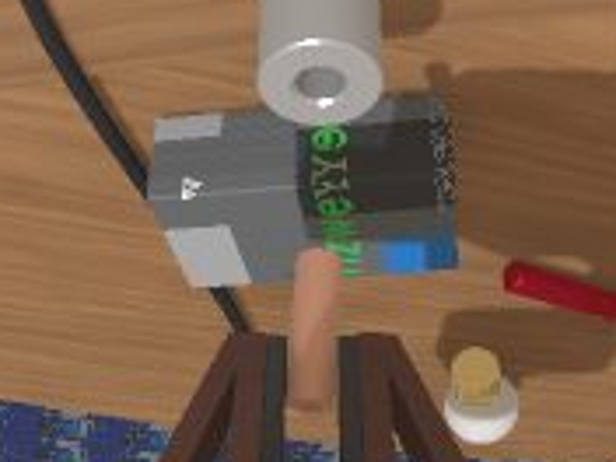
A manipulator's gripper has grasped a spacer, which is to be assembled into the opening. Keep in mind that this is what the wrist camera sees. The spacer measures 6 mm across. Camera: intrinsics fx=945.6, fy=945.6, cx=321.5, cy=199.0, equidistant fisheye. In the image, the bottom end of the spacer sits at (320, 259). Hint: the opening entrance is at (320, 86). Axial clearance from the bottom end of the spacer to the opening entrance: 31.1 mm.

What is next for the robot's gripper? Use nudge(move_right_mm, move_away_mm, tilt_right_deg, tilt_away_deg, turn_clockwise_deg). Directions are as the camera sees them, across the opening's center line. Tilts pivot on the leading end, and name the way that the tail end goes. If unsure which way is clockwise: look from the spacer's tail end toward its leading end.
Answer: nudge(0.1, 1.4, 4, -7, 0)
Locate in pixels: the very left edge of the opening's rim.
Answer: (295, 86)
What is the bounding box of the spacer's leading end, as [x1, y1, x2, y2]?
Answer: [297, 249, 343, 268]
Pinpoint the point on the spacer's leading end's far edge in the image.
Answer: (320, 268)
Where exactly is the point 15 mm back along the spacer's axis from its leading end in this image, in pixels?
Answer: (312, 370)
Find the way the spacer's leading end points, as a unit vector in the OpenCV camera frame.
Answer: [0.07, -0.88, 0.48]
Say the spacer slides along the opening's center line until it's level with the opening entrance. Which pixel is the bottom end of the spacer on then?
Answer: (320, 80)
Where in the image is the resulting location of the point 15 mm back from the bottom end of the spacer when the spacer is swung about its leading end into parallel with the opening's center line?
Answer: (320, 364)
